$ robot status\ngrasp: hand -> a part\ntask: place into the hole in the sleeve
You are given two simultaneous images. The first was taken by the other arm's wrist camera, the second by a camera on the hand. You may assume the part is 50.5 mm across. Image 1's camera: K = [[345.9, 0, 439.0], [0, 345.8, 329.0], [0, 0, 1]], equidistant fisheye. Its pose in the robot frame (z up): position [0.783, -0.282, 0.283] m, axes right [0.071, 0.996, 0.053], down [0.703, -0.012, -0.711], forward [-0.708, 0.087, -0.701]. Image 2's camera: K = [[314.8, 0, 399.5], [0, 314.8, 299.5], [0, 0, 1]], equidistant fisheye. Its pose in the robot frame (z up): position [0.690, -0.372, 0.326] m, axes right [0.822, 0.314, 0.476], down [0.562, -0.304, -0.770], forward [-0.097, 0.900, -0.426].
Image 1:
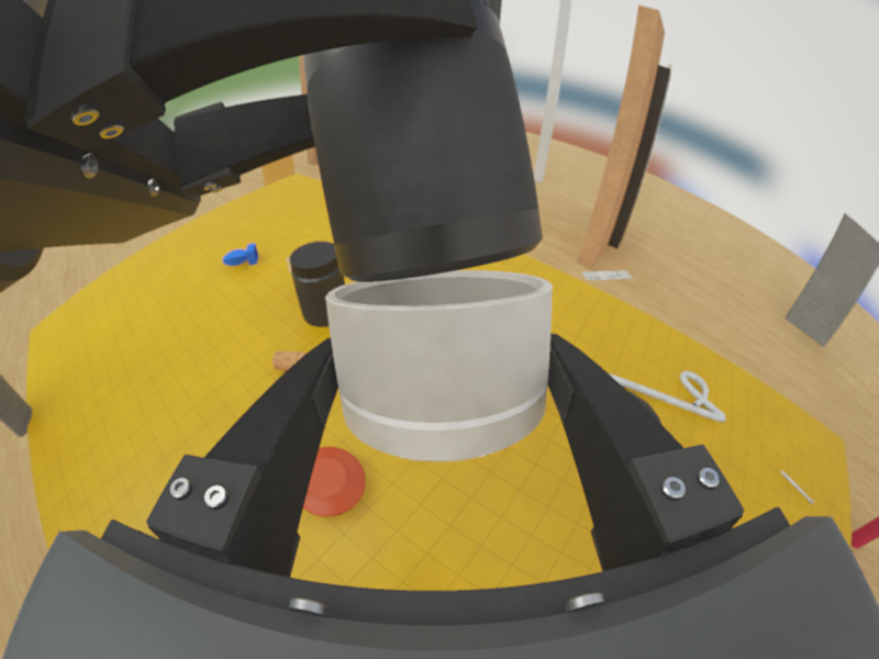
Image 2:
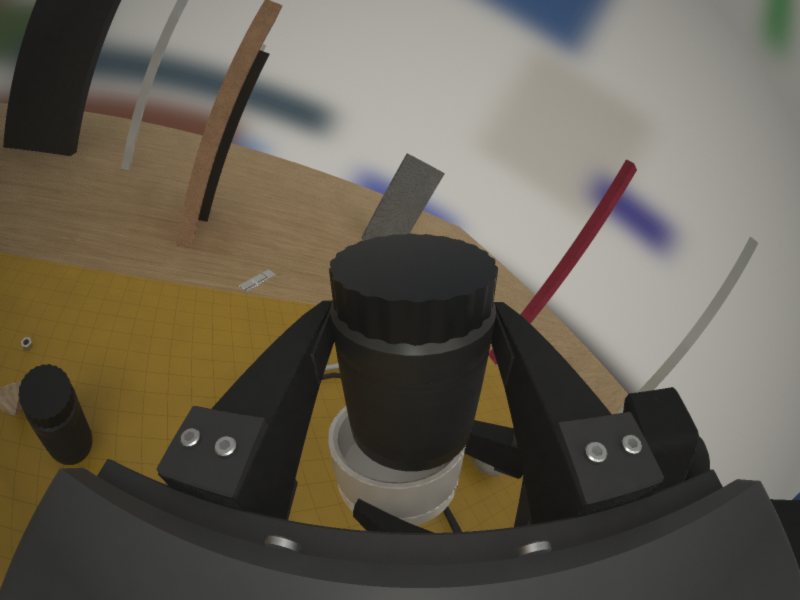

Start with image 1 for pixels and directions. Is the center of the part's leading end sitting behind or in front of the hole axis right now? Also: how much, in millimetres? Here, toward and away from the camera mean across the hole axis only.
6.0 mm in front

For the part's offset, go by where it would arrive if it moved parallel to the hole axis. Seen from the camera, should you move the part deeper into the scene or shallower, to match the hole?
Deeper

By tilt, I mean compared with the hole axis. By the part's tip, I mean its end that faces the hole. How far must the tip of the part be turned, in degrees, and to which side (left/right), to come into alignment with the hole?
7 degrees, left

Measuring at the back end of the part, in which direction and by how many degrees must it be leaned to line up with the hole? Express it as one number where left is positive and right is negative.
-7°

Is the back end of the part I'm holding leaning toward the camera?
Yes.

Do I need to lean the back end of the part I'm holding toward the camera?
No.

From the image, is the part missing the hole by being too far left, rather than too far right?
No

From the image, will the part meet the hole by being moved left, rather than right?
Yes
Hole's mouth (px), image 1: [438, 283]
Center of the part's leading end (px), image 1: [442, 258]
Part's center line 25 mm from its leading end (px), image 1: [424, 160]
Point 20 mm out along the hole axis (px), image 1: [434, 209]
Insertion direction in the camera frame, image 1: [0.05, 0.96, 0.28]
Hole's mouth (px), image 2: [397, 431]
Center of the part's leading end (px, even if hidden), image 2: [411, 422]
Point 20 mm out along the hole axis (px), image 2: [396, 397]
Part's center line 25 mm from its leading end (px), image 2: [412, 380]
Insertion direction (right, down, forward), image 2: [0.00, 0.93, 0.38]
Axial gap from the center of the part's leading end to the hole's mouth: 7.2 mm
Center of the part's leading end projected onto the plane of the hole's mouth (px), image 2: [411, 433]
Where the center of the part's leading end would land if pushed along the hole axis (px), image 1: [443, 286]
